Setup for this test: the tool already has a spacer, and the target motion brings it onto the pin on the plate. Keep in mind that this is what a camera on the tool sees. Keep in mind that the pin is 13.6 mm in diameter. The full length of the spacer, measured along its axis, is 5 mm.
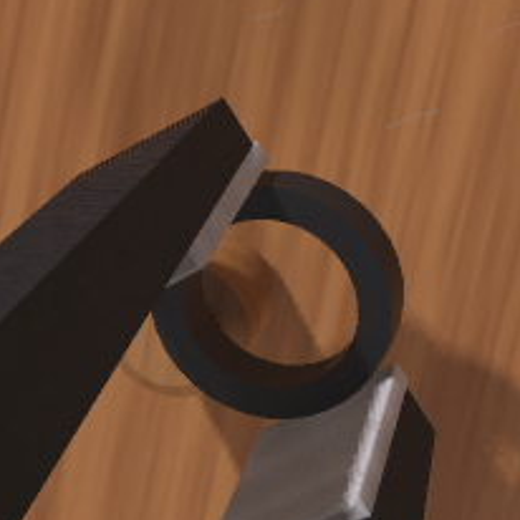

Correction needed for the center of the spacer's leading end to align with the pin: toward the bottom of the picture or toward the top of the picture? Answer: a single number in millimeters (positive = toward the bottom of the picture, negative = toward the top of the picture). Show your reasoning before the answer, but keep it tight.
Leading end at [286, 283], pin at [170, 337]
Gap along the axis ≈ 2.2 mm
Pushed straight on, it lands at [291, 275]
Its miss has a component of 63.9 px toward the top of the picture
Scale that way ≈ 10.17 px/mm
Offset = 63.9 / 10.17 = 6.3 mm
So: +6.3
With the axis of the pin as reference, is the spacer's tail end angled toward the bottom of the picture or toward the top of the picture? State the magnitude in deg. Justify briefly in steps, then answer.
Leading end at [286, 283]
10 mm back along its center line: [250, 328]
If it were straight, that would be at [260, 324]
The difference has a component of 4.1 px toward the bottom of the picture
At about 10.98 px/mm, that's 4.1 / 10.98 = 0.4 mm
Its tail end leans asin(0.4 / 10) = 2° that way, so its leading end points toward the top of the picture
So: 2° down
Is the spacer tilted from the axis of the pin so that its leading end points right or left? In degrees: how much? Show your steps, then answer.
Leading end at [286, 283]
10 mm back along its center line: [250, 328]
If it were straight, that would be at [260, 324]
The difference has a component of 10.0 px left
At about 11.55 px/mm, that's 10.0 / 11.55 = 0.9 mm
Its tail end leans asin(0.9 / 10) = 5° that way, so its leading end points right
So: 5° right
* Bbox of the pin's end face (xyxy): [119, 289, 221, 385]
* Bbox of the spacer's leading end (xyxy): [169, 169, 404, 394]
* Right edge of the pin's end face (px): [221, 338]
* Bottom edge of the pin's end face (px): [173, 385]
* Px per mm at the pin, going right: 10.6
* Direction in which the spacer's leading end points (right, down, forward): [0.12, -0.25, 0.96]
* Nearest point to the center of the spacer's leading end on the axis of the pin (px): [163, 347]
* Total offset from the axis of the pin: 13.2 mm
